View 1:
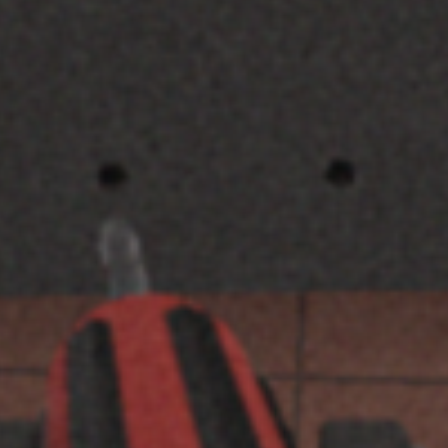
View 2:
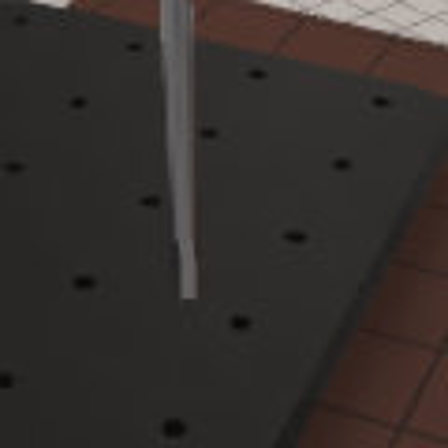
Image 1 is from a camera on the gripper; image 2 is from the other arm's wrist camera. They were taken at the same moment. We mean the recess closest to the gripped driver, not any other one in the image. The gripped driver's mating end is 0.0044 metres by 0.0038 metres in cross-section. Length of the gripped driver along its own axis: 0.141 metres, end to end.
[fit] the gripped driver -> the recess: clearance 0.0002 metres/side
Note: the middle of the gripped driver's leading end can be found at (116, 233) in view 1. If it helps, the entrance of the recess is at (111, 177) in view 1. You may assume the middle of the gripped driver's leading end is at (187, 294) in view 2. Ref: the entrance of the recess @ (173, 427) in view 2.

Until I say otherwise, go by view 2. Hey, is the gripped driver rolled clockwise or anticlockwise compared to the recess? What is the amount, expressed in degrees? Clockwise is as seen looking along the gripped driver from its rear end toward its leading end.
Can't tell exactly from this view: somewhere between 14° clockwise and 19° anticlockwise. A closer look or another angle would help.
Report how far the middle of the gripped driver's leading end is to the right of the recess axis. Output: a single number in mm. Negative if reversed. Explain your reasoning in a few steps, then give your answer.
Leading end at (187, 294), recess at (173, 427)
Gap along the axis ≈ 26.4 mm
Pushed straight in, it lands at (184, 425)
Its miss has a component of 10.7 px to the right
Scale that way ≈ 6.07 px/mm
Offset = 10.7 / 6.07 = 1.8 mm
=> 1.8
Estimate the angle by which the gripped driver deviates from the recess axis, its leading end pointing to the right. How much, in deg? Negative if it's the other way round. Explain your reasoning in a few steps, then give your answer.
Leading end at (187, 294)
30 mm back along its center line: (180, 105)
If it were straight, that would be at (191, 113)
The difference has a component of 10.9 px to the left
At about 7.29 px/mm, that's 10.9 / 7.29 = 1.5 mm
Its rear end leans asin(1.5 / 30) = 3° that way, so its leading end points to the right
=> 3
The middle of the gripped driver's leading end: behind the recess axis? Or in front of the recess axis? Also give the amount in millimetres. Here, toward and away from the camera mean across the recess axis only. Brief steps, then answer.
View 2: leading end at (187, 294), recess at (173, 427)
View 1: leading end at (116, 233), recess at (111, 177)
Let g be the gap along the axis, d the offset away from view 2's camera, and s the offset to the right in view 2
s ≈ 1.8 mm
In view 2 it looks 20.4 mm out along the axis: 0.76 g + 0.65 d = 20.4
In view 1 it looks 1.3 mm across the axis (right is positive): 0.88 d + 0.48 s = 1.3
Solving: g = 26.4 mm, d = 0.5 mm
=> behind, 0.5 mm
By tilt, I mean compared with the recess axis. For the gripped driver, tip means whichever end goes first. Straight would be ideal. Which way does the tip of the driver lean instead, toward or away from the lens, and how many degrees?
Toward the lens, 4°
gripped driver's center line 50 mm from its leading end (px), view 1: (133, 315)
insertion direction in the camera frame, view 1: [-0.01, -0.39, 0.92]
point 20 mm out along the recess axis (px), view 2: (175, 329)
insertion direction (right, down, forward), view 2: [-0.08, 0.74, 0.67]
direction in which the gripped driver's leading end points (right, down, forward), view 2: [-0.02, 0.79, 0.62]
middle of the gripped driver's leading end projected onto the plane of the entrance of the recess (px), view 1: (120, 187)
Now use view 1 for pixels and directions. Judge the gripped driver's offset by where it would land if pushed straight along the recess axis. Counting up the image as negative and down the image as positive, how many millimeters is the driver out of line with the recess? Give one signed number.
+1.4 mm
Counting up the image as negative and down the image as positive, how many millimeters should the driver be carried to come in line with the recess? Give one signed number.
-1.4 mm
